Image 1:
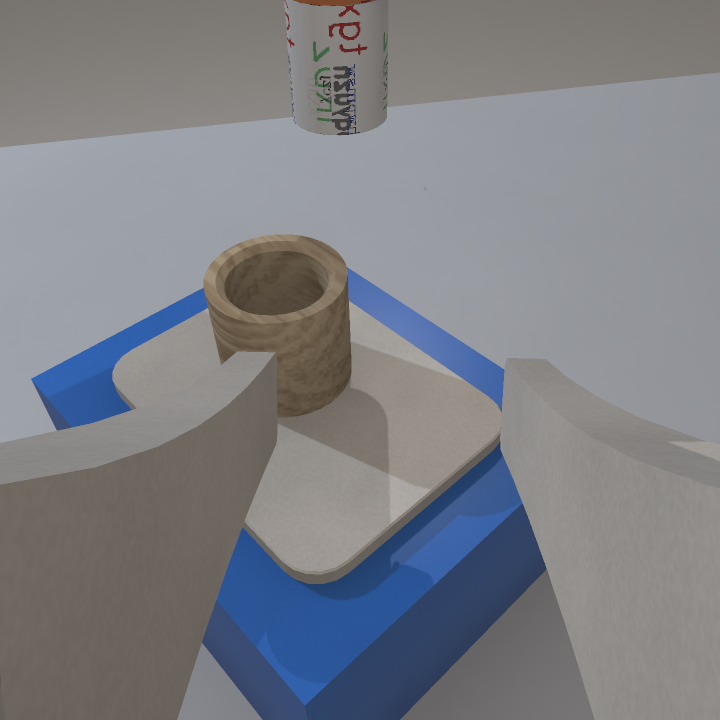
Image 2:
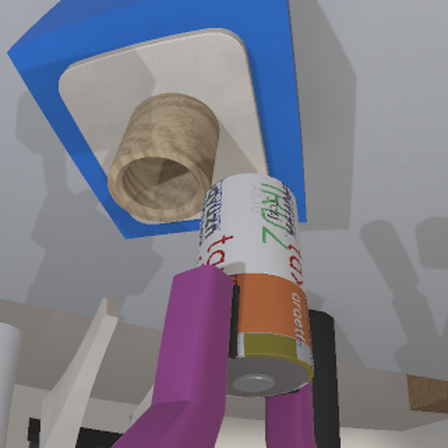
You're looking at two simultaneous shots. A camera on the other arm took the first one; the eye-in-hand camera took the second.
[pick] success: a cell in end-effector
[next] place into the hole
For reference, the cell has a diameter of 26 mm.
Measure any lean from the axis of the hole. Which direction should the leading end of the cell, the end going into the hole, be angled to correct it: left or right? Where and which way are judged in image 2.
right
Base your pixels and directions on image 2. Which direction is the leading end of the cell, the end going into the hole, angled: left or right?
left
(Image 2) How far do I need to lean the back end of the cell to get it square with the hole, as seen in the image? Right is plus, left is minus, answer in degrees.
-2°
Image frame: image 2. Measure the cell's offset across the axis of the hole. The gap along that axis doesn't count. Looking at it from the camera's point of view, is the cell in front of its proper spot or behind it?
front
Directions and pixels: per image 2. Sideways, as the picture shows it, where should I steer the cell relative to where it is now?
Further left
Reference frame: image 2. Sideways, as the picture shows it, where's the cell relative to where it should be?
Too far right
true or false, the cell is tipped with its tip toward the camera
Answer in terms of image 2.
false
